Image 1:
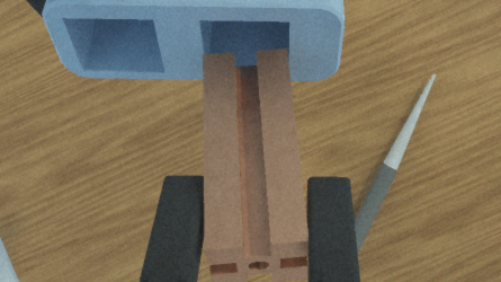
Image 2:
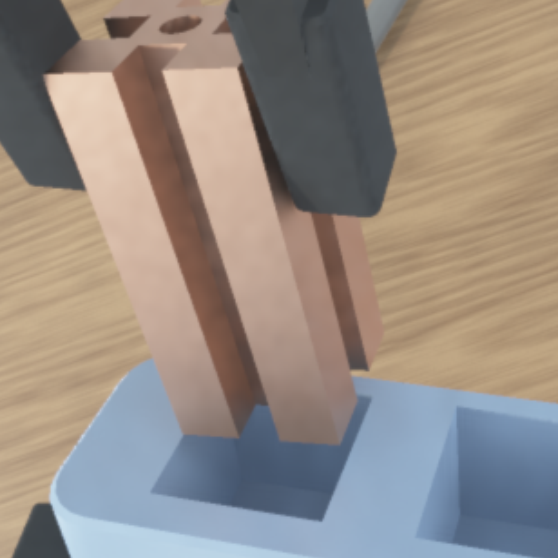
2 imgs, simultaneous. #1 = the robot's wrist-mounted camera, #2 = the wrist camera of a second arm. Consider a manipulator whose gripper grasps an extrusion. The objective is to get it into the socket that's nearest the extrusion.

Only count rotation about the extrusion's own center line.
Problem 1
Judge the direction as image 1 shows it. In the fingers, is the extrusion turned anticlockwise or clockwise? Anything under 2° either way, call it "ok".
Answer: ok
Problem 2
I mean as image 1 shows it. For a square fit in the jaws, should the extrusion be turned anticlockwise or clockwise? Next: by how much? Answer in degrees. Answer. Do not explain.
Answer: 0°
